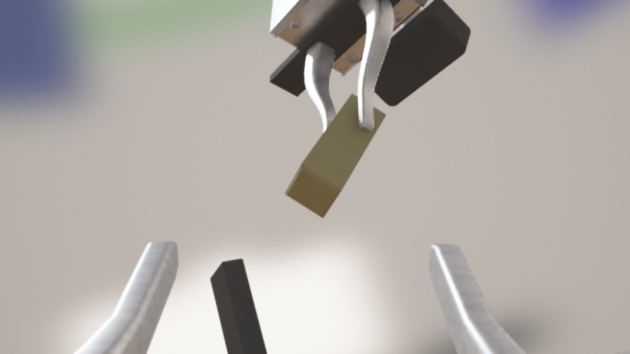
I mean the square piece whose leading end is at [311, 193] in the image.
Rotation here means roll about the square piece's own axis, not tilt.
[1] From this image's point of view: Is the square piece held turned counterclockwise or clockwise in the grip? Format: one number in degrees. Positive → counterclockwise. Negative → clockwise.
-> +16
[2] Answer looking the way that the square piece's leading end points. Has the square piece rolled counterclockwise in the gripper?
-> no
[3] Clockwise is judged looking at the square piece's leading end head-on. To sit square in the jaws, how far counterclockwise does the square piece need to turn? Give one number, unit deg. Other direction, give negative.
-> -16
